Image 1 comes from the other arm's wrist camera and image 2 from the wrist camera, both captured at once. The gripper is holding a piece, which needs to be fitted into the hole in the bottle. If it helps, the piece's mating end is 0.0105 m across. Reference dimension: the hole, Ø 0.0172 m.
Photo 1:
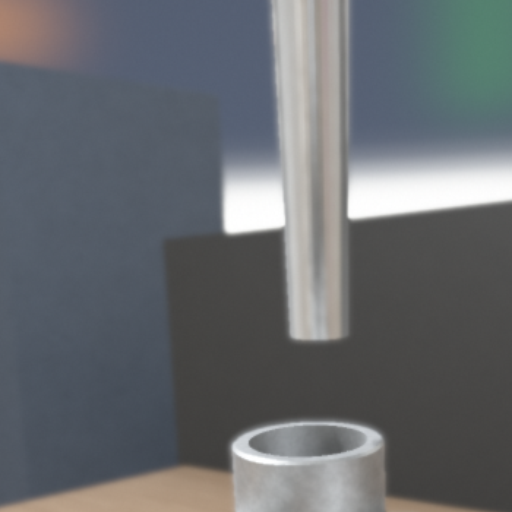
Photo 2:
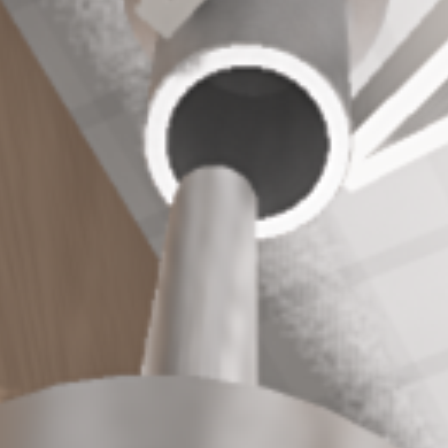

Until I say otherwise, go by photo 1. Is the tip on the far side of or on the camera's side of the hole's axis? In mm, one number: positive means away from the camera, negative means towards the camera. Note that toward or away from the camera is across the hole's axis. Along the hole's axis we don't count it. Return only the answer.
2

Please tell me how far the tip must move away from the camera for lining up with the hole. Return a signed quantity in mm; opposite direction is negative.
-2

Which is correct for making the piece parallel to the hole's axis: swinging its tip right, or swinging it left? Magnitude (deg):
0°

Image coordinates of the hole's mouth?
(308, 440)

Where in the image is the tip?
(319, 335)

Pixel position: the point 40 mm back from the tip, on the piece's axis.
(311, 40)

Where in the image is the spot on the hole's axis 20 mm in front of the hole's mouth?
(303, 301)

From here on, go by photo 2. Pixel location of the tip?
(214, 206)

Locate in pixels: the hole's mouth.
(247, 144)

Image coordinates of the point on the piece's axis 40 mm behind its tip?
(196, 408)

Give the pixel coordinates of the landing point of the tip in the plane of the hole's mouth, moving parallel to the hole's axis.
(219, 146)

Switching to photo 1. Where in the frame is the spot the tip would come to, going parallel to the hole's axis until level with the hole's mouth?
(322, 435)
